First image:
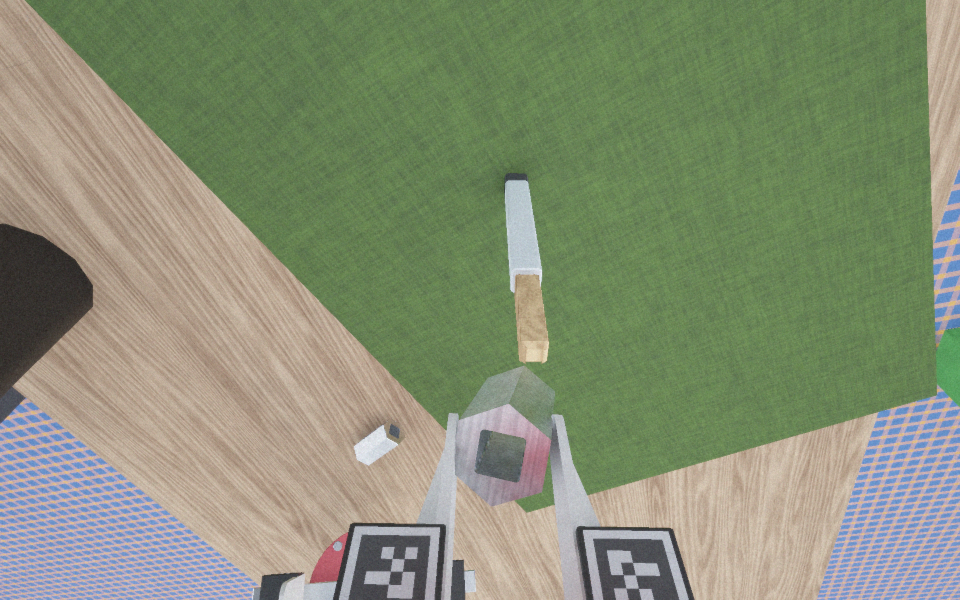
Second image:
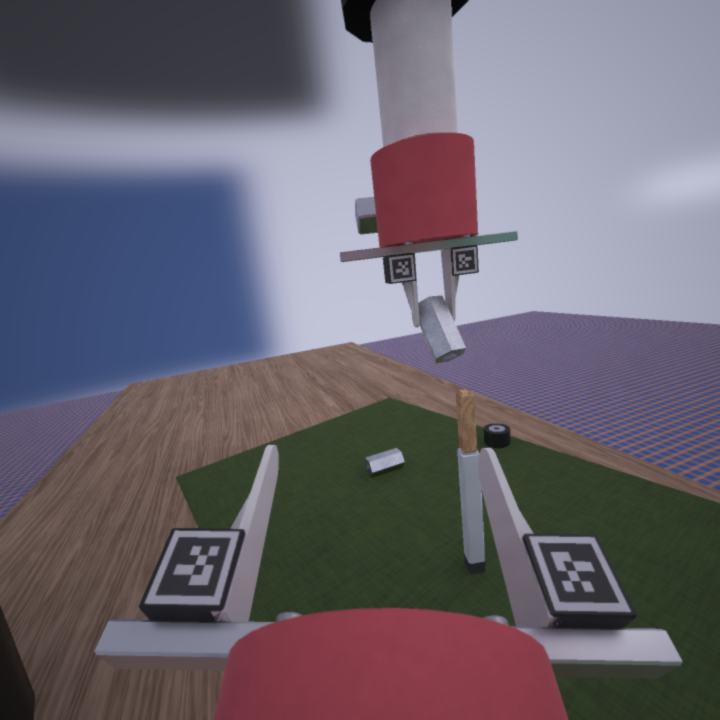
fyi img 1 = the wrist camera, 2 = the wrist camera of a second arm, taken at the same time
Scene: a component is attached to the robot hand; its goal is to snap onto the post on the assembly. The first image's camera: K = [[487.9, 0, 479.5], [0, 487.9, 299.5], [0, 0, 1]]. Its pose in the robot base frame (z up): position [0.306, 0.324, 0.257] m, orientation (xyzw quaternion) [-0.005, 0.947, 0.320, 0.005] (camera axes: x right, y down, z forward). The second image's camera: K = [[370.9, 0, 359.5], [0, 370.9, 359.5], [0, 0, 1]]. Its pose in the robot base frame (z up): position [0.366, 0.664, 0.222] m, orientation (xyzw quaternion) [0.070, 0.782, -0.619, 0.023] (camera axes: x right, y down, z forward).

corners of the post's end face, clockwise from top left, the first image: (523, 346), (546, 347), (544, 364), (521, 363)
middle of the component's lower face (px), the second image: (450, 356)
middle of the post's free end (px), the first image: (534, 355)
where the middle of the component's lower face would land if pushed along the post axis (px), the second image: (452, 390)
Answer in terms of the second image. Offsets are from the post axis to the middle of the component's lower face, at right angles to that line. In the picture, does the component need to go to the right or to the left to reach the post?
It needs to go to the right.
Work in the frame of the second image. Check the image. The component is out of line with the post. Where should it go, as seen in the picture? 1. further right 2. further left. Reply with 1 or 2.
1
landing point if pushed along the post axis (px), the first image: (514, 347)
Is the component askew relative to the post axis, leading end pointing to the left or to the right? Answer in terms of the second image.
right
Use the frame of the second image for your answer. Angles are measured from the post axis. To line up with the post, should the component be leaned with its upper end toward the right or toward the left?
Its upper end should be leaned toward the right.
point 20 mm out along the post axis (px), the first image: (539, 401)
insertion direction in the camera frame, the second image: [0.12, 0.97, 0.23]
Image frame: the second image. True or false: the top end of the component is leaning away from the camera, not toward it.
True
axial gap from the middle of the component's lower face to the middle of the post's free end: 23.8 mm
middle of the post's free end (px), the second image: (464, 391)
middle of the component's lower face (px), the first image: (517, 403)
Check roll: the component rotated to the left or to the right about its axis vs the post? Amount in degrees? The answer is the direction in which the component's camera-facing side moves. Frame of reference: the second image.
left, 6°
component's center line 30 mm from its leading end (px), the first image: (505, 439)
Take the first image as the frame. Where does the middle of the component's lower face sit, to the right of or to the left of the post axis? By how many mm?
left, 6.3 mm
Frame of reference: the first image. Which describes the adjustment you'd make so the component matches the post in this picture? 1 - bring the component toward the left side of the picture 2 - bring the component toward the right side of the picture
2
